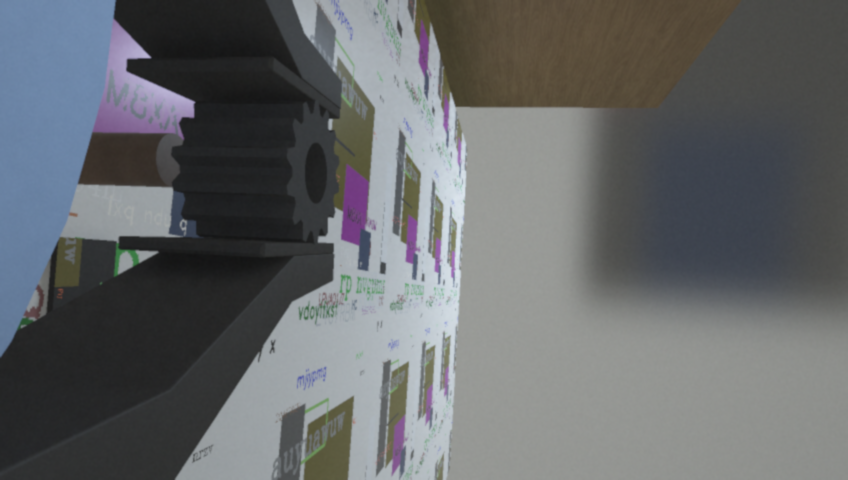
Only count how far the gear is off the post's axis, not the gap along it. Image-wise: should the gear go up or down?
Up
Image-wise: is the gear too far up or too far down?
Too far down
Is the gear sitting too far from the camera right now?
No
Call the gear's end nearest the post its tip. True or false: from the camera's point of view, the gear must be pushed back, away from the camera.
True
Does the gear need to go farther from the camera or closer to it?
Farther from the camera, by 1.4 mm.
